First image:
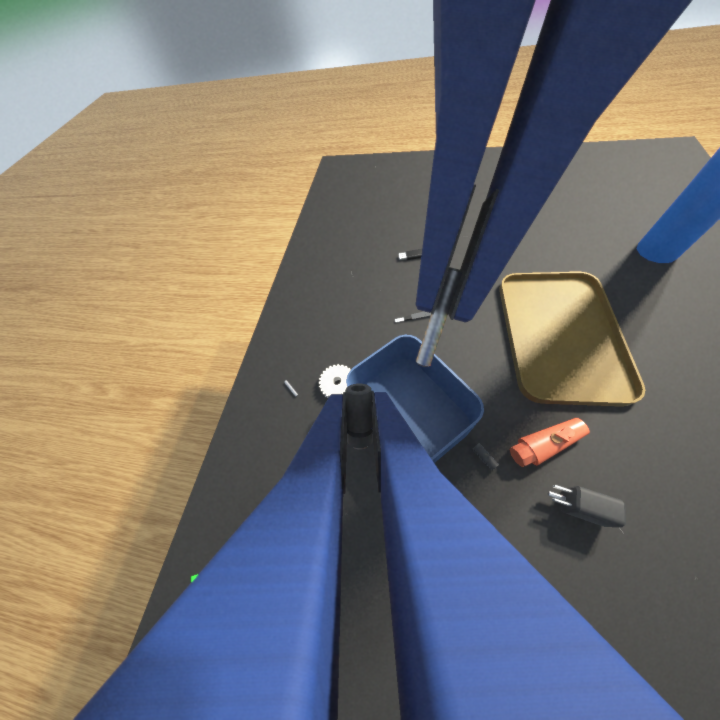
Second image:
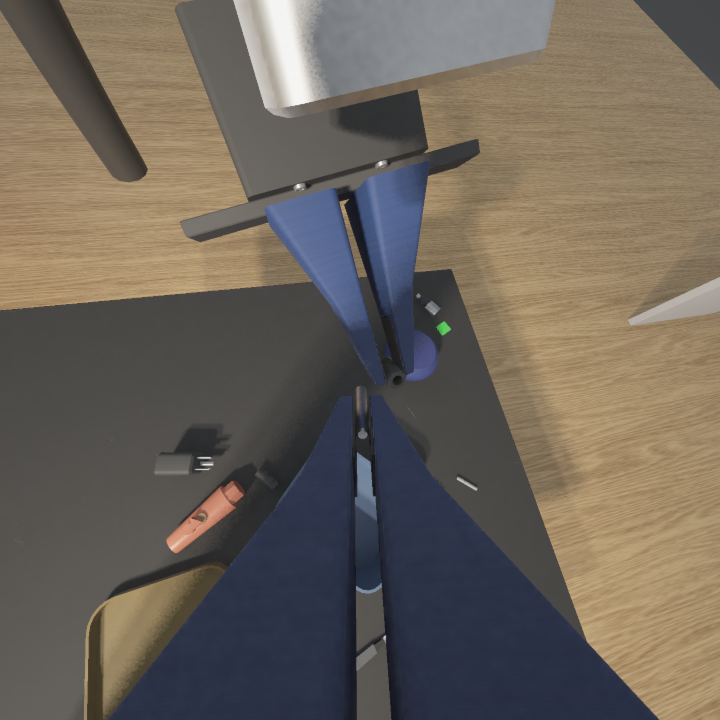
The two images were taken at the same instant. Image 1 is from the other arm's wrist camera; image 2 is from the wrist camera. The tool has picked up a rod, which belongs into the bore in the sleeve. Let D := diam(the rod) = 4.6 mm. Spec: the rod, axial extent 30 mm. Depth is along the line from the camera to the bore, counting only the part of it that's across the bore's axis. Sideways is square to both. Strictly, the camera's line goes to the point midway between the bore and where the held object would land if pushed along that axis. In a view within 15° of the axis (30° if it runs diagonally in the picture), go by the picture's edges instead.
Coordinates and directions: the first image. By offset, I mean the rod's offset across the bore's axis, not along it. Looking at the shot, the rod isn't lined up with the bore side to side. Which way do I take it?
Left

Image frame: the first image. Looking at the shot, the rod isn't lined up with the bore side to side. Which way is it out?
Right

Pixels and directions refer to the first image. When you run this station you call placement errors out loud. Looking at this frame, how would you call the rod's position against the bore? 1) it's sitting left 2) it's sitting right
2

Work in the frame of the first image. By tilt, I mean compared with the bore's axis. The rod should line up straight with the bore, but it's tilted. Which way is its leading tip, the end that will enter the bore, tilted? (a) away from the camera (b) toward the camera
a

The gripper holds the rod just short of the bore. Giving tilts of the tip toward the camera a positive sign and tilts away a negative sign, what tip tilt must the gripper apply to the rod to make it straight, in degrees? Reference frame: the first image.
+2°

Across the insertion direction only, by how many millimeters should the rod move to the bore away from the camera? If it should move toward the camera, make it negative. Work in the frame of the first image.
+8.9 mm

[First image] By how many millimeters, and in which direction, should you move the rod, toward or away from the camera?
8.9 mm away from the camera

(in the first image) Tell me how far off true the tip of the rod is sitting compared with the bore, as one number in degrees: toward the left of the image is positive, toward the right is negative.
15°
